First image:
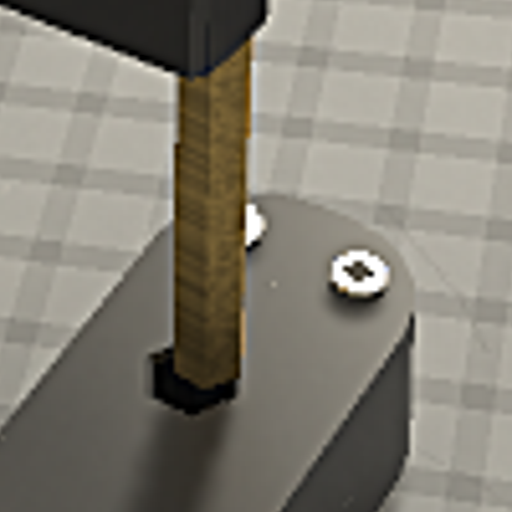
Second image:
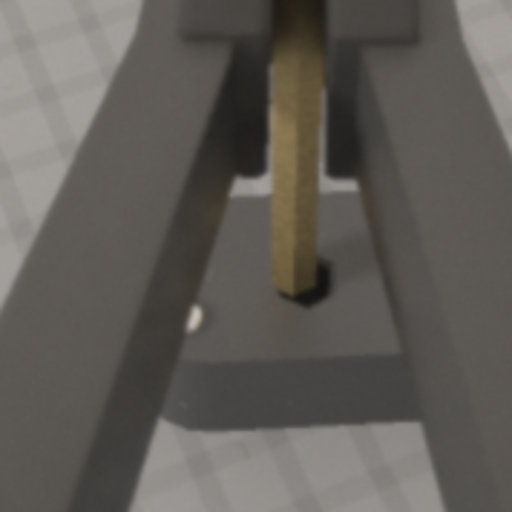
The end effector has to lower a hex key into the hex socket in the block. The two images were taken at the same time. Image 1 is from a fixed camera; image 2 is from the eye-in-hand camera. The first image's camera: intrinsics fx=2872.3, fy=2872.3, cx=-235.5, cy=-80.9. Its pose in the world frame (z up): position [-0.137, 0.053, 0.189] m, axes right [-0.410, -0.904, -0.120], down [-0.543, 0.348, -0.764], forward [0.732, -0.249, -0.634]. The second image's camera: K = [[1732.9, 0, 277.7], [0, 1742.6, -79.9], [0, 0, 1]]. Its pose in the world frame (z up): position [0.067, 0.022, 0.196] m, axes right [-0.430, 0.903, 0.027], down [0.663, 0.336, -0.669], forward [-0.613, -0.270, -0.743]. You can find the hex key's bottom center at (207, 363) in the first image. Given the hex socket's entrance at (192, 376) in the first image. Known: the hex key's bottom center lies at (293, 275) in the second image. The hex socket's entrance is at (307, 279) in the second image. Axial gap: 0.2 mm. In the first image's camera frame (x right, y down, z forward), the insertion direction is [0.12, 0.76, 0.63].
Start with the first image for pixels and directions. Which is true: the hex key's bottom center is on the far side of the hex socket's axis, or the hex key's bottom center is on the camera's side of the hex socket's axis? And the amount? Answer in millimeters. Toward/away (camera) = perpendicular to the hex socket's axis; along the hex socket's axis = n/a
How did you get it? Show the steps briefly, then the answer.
The first image: bottom at (207, 363), hex socket at (192, 376)
The second image: bottom at (293, 275), hex socket at (307, 279)
Let g be the gap along the axis, d the offset away from the first image's camera, and s the offset to the right in the first image
s ≈ 1.1 mm
In the first image it looks 0.9 mm out along the axis: 0.66 g + 0.76 d = 0.9
In the second image it looks 0.3 mm out along the axis: 0.51 g - 0.55 d + 0.67 s = 0.3
Solving: g = 0.2 mm, d = 1.0 mm
Answer: far side, 1.0 mm

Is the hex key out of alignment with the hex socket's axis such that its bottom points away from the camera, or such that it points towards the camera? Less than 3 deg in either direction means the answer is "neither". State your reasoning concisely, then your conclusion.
If it were straight, the hex key would be seen about 41° from end-on
It's seen about 41° from end-on
Its rear end leans 41 - 41 = 0°
Answer: neither

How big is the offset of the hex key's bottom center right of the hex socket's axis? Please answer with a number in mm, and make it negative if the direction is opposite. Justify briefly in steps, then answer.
Bottom at (207, 363), hex socket at (192, 376)
Gap along the axis ≈ 0.2 mm
Pushed straight in, it lands at (208, 365)
Its miss has a component of 15.9 px right
Scale that way ≈ 14.57 px/mm
Offset = 15.9 / 14.57 = 1.1 mm
Answer: 1.1

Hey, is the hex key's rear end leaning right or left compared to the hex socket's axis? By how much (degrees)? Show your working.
Bottom at (207, 363)
20 mm back along its center line: (212, 157)
If it were straight, that would be at (201, 158)
The difference has a component of 11.1 px right
At about 15.56 px/mm, that's 11.1 / 15.56 = 0.7 mm
Its rear end leans asin(0.7 / 20) = 2° that way, so its bottom points left
Answer: right, 2 deg

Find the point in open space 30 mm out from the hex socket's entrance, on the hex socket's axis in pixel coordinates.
(180, 58)

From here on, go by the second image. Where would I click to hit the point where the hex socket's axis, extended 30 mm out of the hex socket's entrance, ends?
(319, 111)

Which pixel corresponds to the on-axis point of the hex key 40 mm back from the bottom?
(299, 28)

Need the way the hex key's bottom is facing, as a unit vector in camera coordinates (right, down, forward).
[-0.01, 0.69, 0.72]

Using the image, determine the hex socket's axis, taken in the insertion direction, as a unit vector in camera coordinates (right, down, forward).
[-0.03, 0.67, 0.74]

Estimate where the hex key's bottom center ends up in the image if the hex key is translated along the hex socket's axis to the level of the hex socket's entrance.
(293, 276)

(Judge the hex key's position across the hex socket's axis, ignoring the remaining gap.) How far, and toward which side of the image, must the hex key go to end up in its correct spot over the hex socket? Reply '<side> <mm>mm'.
right 1.5mm

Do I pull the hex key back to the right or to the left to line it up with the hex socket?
right
